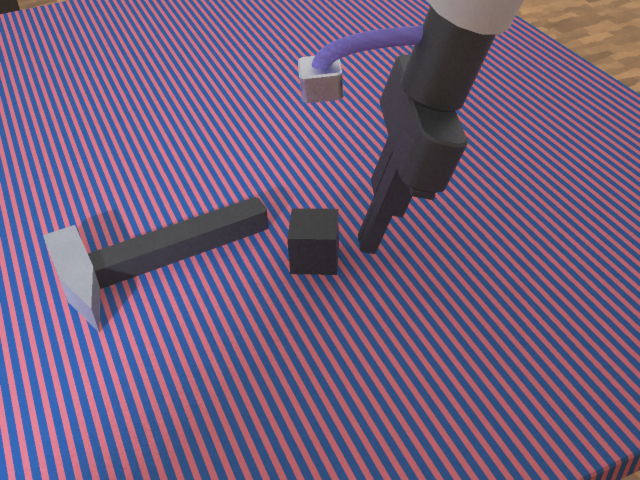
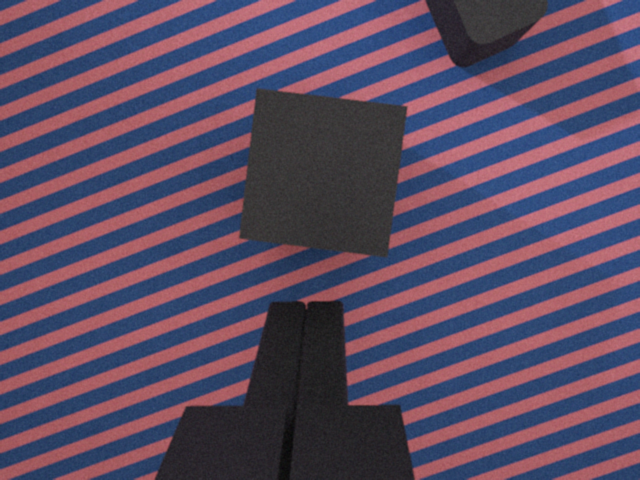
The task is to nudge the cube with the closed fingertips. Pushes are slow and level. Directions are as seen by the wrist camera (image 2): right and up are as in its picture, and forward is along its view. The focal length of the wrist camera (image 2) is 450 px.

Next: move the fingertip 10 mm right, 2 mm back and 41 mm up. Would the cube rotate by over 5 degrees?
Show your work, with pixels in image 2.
The push goes from (306, 319) to (337, 197).
In image 2, it goes mostly up.
The center of mass is at (324, 179).
The push's line passes right of the center of mass.
Pushing up, right of the center of mass, turns it counterclockwise.
Answer: Yes.

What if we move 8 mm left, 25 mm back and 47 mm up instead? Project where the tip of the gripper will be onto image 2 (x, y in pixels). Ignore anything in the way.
(277, 169)

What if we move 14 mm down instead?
(306, 361)
